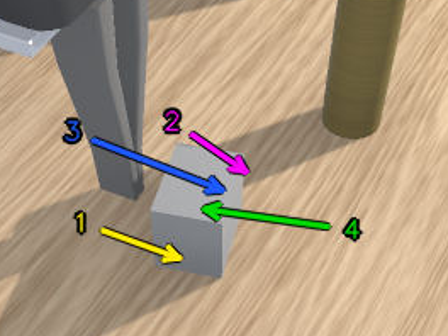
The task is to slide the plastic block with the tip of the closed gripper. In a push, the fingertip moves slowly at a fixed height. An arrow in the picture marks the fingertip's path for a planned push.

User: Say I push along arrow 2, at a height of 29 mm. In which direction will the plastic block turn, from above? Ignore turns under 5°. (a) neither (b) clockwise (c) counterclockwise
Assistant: b
